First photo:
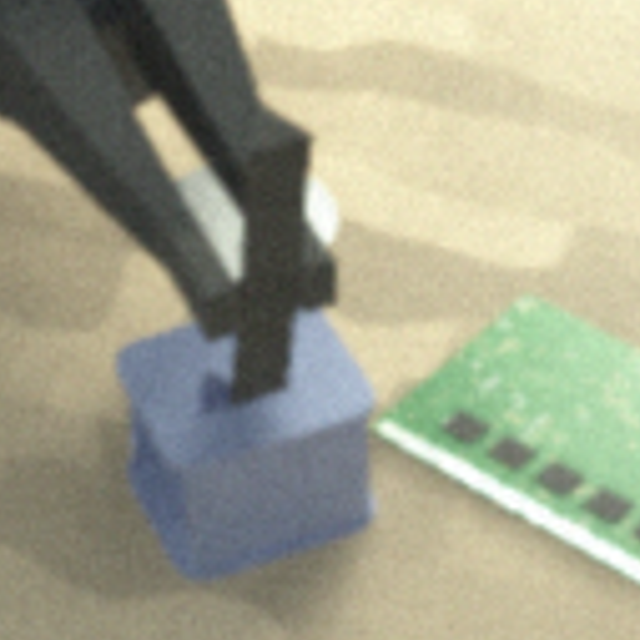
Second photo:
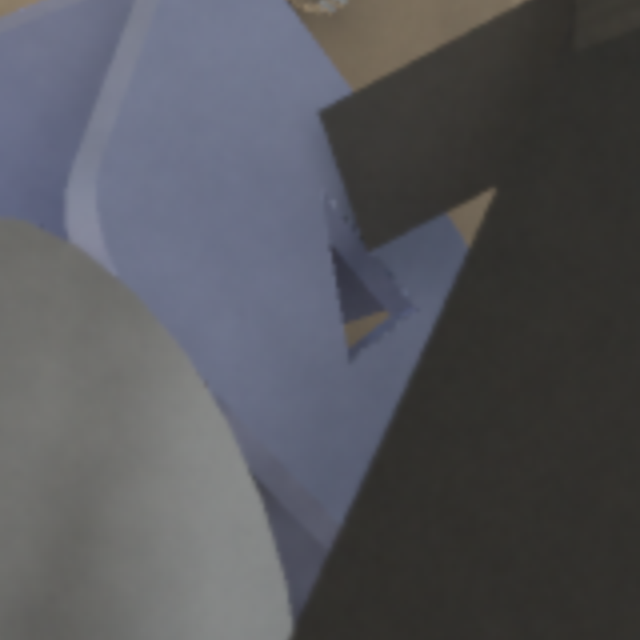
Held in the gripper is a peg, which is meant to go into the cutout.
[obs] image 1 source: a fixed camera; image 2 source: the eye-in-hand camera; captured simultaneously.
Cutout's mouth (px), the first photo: (220, 394)
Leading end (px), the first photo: (252, 385)
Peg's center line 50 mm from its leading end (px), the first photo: (263, 247)
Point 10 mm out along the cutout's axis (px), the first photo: (218, 362)
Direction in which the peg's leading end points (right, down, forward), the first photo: [0.03, 0.55, 0.84]
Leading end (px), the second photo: (363, 195)
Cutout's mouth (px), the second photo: (364, 285)
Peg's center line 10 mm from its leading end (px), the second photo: (461, 145)
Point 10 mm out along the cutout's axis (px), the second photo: (461, 252)
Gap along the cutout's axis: 3.5 mm
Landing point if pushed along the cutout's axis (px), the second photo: (330, 207)
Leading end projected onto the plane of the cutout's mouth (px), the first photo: (253, 396)

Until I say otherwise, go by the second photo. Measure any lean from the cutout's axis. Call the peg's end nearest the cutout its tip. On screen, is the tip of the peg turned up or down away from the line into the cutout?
down

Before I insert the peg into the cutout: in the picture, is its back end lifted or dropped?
Lifted

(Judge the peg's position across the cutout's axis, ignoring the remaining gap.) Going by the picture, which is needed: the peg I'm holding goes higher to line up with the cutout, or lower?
lower

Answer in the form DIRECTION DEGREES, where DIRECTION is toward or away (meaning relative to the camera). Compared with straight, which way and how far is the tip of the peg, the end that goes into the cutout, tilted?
toward 9

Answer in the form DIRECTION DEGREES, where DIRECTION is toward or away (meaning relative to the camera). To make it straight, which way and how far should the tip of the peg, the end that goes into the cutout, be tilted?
away 9

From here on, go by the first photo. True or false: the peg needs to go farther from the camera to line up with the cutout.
True
